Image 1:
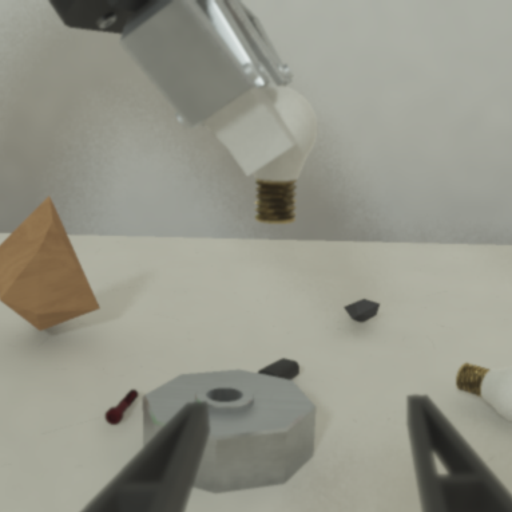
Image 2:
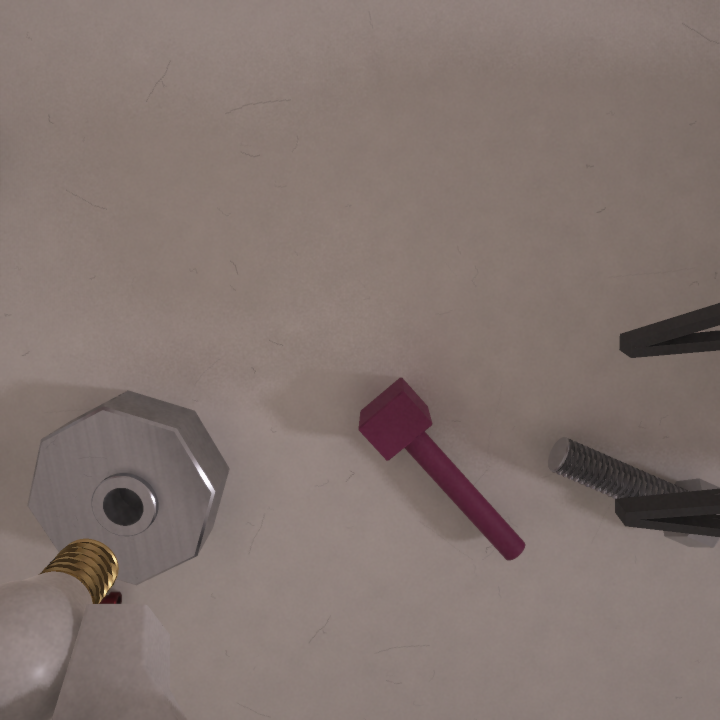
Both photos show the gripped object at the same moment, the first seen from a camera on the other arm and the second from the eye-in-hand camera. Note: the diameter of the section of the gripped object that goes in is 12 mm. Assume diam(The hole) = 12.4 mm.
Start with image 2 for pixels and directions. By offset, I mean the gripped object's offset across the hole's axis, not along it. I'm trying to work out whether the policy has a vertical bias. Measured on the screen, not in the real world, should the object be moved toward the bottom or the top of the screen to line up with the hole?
Bottom
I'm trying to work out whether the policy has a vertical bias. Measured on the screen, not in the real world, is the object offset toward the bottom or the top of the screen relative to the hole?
Top
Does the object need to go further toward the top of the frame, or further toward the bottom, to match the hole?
Further toward the bottom
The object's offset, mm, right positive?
21.4 mm
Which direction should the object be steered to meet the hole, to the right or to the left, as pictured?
It should be steered to the left.
